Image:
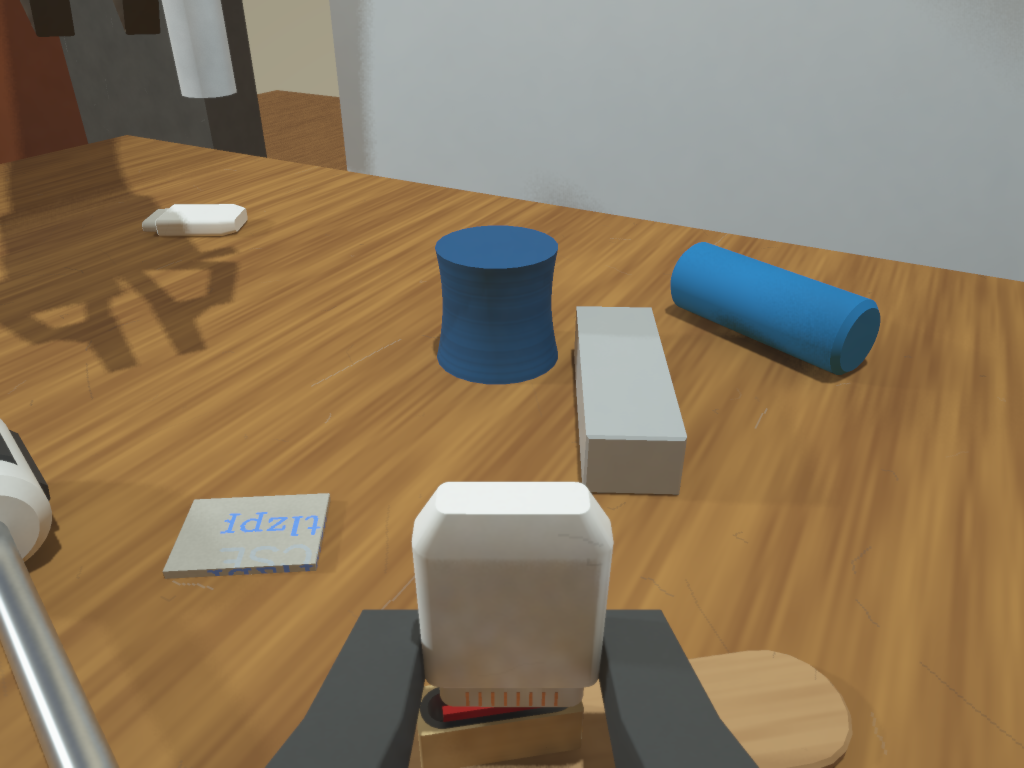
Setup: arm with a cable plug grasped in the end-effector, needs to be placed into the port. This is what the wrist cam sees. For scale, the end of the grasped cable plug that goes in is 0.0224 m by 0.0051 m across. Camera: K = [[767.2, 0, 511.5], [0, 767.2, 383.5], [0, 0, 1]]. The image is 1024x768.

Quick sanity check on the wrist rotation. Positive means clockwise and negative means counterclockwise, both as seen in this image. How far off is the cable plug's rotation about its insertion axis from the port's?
9.7°
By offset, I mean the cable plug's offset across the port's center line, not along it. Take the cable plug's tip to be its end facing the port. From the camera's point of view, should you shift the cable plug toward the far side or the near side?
The far side
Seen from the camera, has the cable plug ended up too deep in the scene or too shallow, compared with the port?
Too shallow
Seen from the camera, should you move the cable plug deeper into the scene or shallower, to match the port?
Deeper
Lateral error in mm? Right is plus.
2 mm
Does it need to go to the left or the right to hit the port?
left
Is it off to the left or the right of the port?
right
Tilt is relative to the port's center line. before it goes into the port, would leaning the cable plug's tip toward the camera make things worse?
no
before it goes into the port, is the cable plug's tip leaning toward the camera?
no
